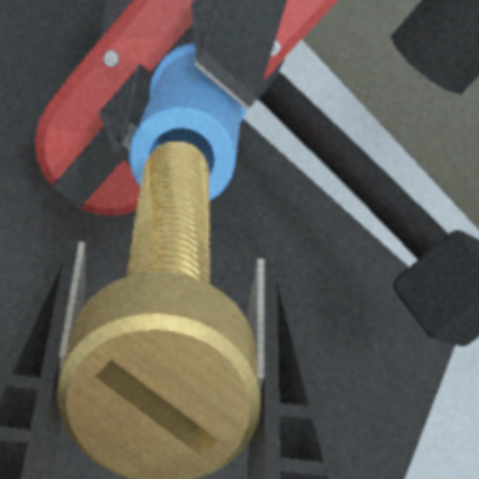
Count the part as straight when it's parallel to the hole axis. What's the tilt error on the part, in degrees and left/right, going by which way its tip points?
4° left

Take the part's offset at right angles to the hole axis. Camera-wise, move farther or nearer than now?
Farther

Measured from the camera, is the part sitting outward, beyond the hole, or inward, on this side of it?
Inward
